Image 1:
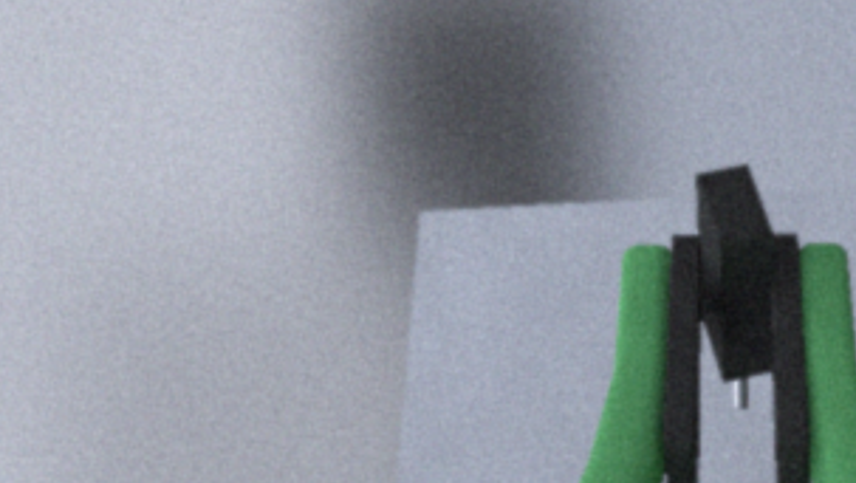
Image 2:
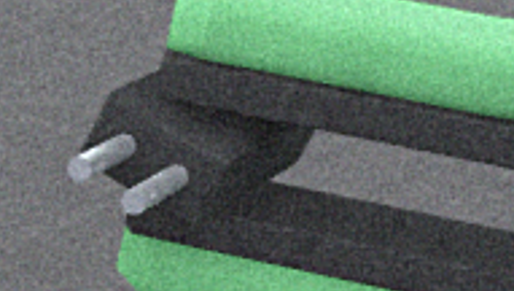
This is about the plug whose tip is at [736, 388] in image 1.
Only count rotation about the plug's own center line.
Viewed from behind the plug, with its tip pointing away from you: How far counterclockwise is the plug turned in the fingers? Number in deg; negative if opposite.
14

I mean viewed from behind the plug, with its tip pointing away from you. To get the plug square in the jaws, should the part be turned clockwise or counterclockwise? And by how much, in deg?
clockwise, 14°

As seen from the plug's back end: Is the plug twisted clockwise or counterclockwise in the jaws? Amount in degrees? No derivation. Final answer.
counterclockwise, 14°
